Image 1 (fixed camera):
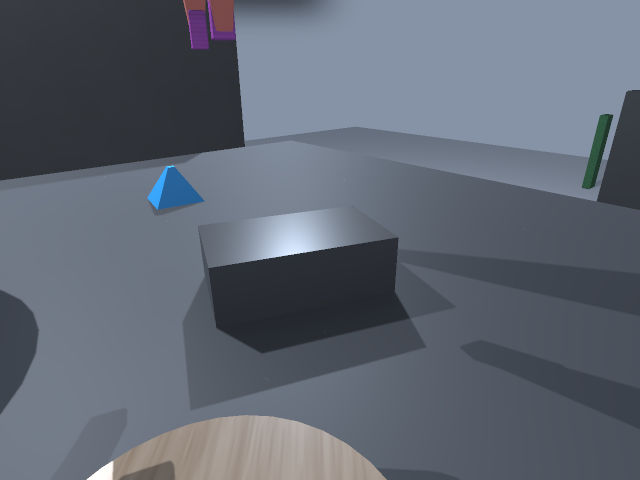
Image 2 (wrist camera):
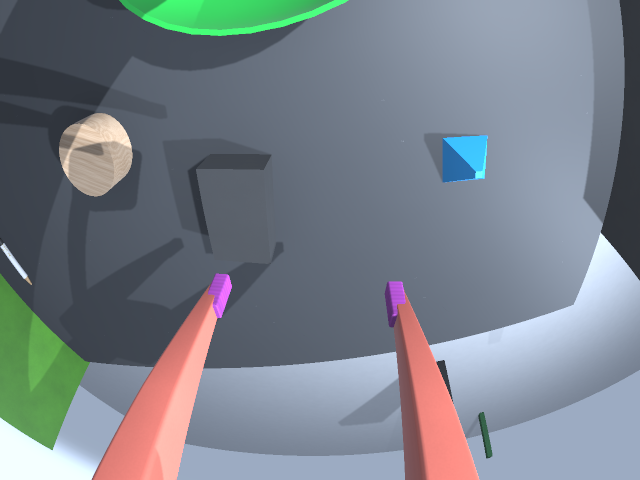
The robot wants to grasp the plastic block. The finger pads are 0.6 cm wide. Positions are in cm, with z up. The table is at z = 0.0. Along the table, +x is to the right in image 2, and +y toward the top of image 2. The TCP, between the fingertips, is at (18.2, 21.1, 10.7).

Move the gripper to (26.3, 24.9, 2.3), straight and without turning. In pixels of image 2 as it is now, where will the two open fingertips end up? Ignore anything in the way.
(389, 144) and (490, 155)

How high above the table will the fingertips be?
2.3 cm

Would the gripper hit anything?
No
